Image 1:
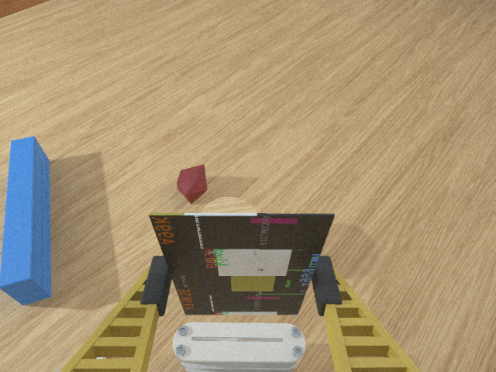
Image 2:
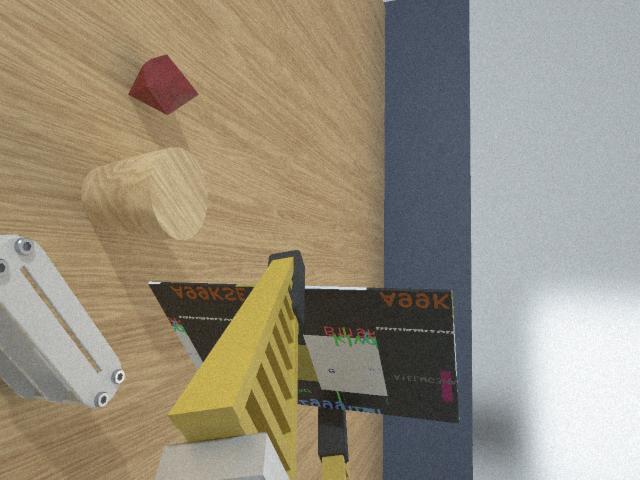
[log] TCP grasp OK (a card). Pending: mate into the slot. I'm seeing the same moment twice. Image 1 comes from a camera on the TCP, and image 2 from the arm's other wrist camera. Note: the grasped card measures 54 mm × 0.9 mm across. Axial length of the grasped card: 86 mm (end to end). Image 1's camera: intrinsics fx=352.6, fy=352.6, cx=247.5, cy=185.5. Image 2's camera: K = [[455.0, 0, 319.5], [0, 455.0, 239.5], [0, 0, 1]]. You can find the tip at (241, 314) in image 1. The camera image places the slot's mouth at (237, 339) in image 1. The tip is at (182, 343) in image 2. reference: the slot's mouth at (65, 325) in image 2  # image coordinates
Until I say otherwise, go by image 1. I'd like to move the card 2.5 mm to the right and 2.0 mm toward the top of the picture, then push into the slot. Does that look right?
Not yet. That move goes the wrong way. Move the card 2.5 mm to the left and 2.0 mm toward the top of the picture. Then slide it straight in.
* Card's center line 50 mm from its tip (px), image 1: (241, 268)
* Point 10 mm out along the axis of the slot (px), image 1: (237, 334)
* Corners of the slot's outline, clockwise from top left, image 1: (192, 337), (282, 338), (283, 341), (191, 340)
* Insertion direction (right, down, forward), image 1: [-0.02, 0.62, 0.78]
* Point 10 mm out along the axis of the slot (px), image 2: (86, 326)
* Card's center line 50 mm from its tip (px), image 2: (327, 354)
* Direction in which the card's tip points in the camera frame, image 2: [-0.94, 0.01, 0.33]
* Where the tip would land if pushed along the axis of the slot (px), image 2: (65, 334)
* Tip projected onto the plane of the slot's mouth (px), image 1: (241, 343)
